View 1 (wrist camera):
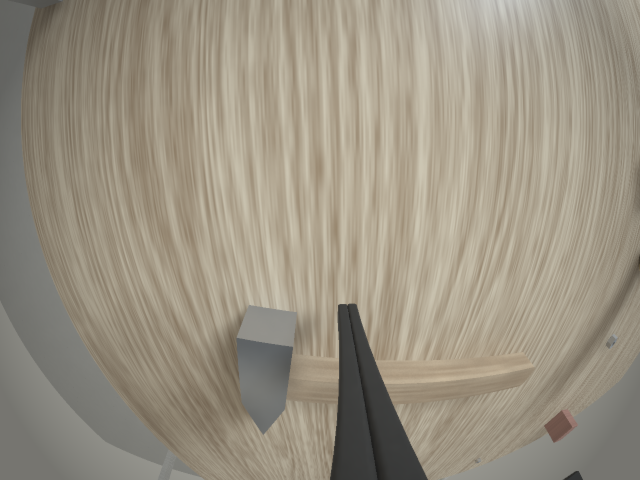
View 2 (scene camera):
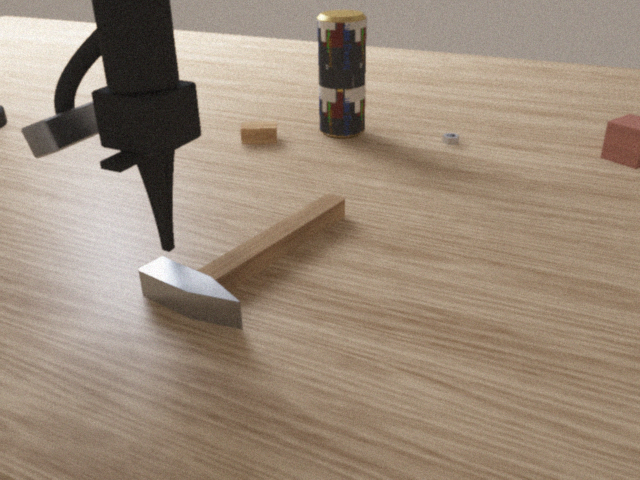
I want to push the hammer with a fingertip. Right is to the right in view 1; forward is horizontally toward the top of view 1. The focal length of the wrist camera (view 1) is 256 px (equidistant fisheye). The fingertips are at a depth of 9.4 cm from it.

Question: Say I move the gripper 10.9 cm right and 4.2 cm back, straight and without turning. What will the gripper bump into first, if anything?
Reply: Nothing

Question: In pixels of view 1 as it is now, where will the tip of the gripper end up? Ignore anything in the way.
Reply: (520, 349)

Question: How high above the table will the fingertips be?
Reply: 1.5 cm
